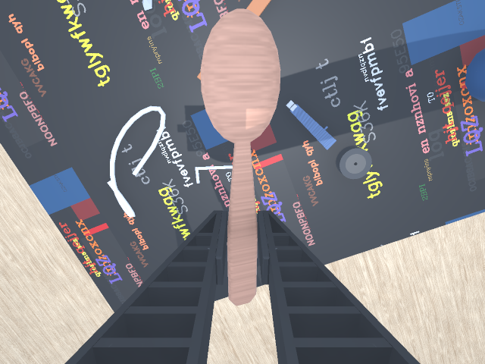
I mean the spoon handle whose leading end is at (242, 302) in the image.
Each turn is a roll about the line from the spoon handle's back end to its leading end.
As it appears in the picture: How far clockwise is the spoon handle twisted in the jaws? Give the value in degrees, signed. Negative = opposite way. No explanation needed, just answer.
-19

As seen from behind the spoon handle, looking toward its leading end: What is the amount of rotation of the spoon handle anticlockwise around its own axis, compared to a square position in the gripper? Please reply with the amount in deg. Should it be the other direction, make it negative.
19

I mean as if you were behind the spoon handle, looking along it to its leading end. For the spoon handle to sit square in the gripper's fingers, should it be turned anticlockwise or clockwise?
clockwise
